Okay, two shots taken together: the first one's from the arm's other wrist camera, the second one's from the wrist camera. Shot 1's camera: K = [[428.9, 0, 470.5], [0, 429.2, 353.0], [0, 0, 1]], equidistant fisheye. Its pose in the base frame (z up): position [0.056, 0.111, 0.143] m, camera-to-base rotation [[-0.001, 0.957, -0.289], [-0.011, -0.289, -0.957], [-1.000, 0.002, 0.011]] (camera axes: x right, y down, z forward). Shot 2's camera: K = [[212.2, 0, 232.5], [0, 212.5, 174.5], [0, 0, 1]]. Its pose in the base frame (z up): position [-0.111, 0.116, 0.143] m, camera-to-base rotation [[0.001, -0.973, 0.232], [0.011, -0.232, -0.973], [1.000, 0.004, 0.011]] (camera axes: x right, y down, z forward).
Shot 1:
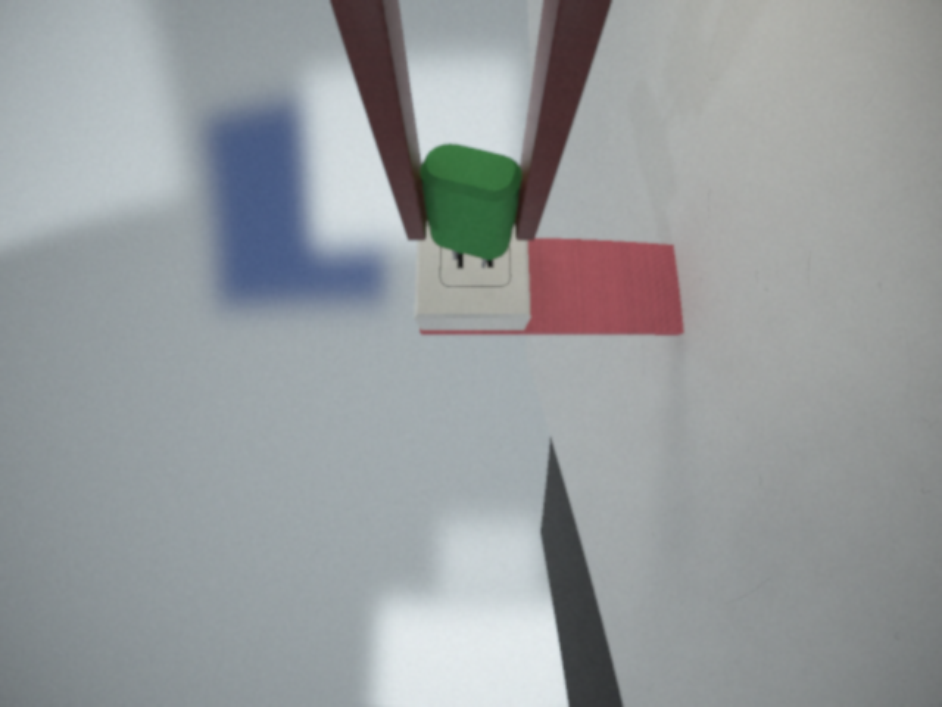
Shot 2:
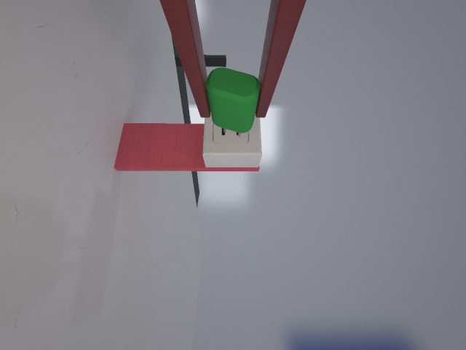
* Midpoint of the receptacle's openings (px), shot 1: [475, 260]
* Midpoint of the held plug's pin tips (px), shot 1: [470, 258]
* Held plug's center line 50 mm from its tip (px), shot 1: [470, 187]
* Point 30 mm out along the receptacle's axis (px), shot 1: [475, 230]
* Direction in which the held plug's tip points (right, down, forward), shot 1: [0.00, 0.26, 0.97]
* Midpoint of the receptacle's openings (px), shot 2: [230, 131]
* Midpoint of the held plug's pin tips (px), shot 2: [233, 131]
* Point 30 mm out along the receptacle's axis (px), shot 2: [230, 107]
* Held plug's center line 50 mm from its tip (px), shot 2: [233, 94]
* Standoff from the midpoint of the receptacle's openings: 0.6 mm
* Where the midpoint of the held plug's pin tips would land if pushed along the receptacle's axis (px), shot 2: [233, 132]
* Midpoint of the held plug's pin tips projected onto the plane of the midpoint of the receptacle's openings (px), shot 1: [470, 258]
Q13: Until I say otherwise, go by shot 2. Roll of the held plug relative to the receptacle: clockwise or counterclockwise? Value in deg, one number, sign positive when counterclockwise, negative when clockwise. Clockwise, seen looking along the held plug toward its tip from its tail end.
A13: -18
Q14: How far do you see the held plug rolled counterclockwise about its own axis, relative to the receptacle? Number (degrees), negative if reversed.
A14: -18
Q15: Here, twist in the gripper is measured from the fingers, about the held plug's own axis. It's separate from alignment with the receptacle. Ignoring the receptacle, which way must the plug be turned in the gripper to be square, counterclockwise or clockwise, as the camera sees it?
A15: It must be turned counterclockwise in the gripper.
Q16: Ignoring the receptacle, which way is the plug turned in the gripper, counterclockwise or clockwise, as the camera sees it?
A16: It's turned clockwise in the gripper.
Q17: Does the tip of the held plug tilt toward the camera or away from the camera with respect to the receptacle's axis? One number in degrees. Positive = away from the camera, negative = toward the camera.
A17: 6
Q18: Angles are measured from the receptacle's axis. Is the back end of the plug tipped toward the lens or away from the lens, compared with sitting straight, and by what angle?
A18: Toward the lens, 6°
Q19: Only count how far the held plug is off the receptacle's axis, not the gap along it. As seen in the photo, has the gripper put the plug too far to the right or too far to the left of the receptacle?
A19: It has put it too far to the right.
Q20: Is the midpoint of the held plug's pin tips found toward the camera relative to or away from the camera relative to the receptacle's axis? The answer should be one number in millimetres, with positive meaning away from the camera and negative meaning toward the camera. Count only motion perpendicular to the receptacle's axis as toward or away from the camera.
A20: -0.5
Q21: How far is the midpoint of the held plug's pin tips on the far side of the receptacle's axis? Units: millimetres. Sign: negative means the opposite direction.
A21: -0.5
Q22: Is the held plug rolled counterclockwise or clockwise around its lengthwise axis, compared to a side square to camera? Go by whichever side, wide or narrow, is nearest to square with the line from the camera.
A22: Clockwise
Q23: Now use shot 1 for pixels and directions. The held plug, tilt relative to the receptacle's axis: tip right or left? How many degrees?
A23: Left, 1°
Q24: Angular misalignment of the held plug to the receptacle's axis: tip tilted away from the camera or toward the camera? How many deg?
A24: Toward, 6°
